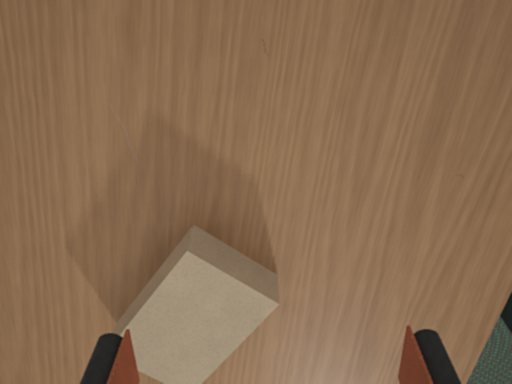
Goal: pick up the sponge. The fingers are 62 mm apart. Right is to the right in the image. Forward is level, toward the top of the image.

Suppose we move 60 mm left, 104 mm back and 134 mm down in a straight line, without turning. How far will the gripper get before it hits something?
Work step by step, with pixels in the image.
Path of the gripper's tip: (267, 353) to (162, 305)
Height above the table: 149 mm to 15 mm
After 165 mm, a finger hits the sponge at (220, 295).
Answer: About 165 mm
